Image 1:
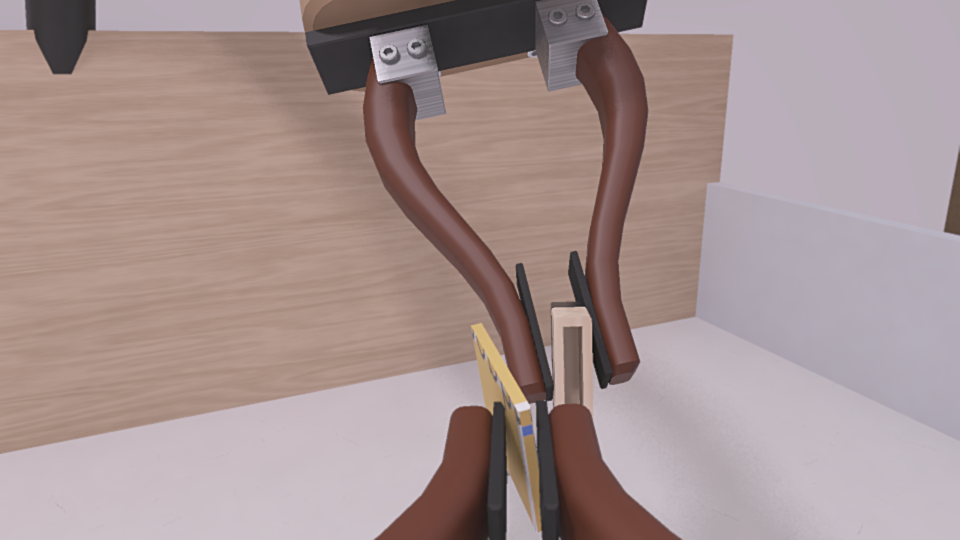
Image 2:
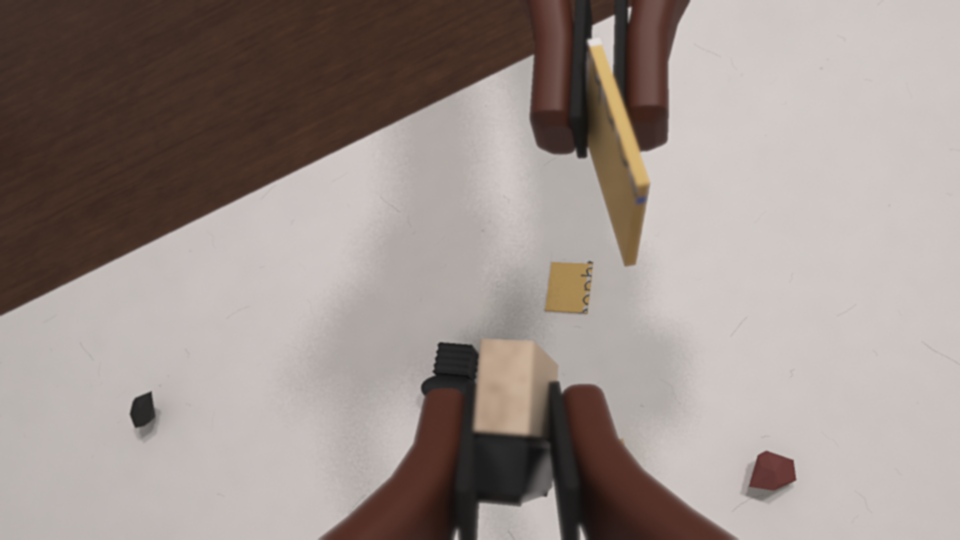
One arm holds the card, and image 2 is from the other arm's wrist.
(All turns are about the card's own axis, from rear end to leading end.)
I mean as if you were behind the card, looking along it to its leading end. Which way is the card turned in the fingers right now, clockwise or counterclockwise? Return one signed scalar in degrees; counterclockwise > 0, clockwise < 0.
6
